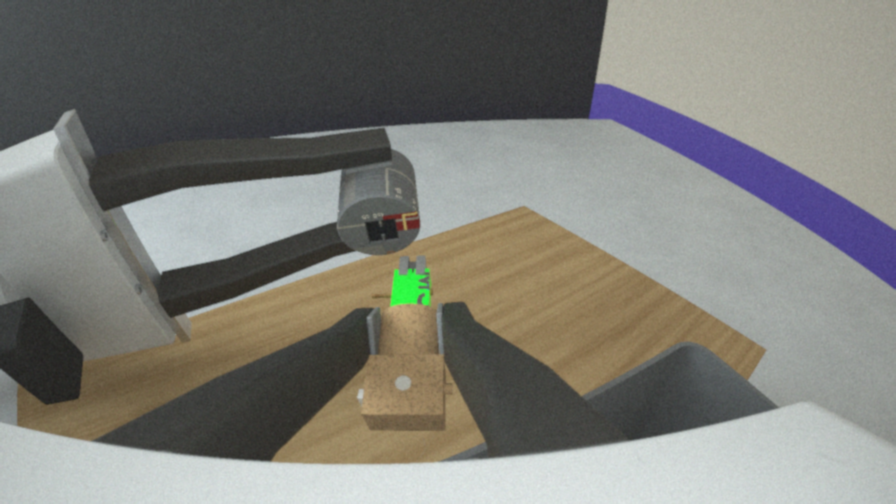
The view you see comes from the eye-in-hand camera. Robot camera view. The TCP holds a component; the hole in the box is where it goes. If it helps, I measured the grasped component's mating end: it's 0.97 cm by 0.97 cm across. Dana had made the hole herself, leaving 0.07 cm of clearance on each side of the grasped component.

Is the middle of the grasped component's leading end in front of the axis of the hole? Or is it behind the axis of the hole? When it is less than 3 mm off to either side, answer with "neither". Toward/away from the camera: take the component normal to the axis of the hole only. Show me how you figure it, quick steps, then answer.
Tip at (414, 263), hole at (382, 231)
Gap along the axis ≈ 11.9 mm
Pushed straight in, it lands at (411, 241)
Its miss has a component of 12.6 px away from the viewer
Scale that way ≈ 1.78 px/mm
Offset = 12.6 / 1.78 = 7.1 mm
Answer: Behind

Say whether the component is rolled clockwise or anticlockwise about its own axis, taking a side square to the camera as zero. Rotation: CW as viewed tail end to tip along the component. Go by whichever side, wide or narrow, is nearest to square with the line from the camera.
Anticlockwise

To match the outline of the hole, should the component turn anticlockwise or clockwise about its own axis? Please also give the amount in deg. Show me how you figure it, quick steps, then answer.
Across its tip, its midline runs from (402, 264) to (425, 263)
Matched to the hole, that would run from (402, 264) to (425, 263)
So it's rolled about 0°
Answer: 0 degrees

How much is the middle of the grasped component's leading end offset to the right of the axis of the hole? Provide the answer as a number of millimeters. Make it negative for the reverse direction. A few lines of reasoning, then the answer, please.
Tip at (414, 263), hole at (382, 231)
Gap along the axis ≈ 11.9 mm
Pushed straight in, it lands at (411, 241)
Its miss has a component of 29.0 px to the right
Scale that way ≈ 2.51 px/mm
Offset = 29.0 / 2.51 = 11.6 mm
Answer: 11.6

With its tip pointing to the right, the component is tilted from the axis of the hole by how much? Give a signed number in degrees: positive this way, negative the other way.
7

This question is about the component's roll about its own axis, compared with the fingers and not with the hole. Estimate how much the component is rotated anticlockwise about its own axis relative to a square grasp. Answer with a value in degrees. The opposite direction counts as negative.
0

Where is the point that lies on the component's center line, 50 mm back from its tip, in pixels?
(406, 380)

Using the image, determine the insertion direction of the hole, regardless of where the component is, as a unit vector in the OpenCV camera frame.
[-0.12, -0.73, 0.67]

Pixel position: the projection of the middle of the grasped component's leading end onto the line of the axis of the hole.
(382, 253)
